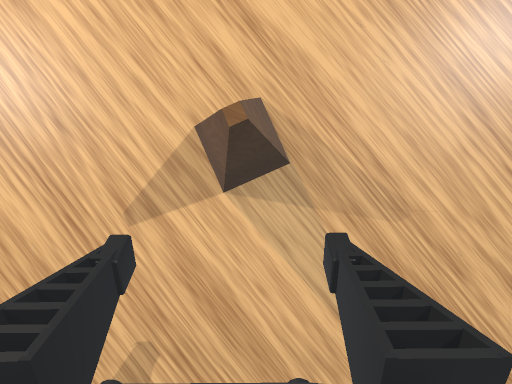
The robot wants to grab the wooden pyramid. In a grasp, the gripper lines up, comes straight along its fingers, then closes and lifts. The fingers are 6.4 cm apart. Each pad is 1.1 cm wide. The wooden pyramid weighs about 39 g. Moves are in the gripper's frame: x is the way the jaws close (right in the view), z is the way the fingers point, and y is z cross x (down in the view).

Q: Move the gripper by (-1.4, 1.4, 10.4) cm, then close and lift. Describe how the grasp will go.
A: A finger hits the wooden pyramid on the way in.

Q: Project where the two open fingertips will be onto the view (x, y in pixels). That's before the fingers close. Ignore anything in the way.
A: (161, 165) and (271, 164)

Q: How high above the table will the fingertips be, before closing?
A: 1.3 cm

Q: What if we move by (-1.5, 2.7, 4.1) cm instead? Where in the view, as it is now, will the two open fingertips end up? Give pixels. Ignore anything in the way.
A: (134, 246) and (274, 245)

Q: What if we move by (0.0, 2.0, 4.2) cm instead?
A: (165, 233) and (307, 231)
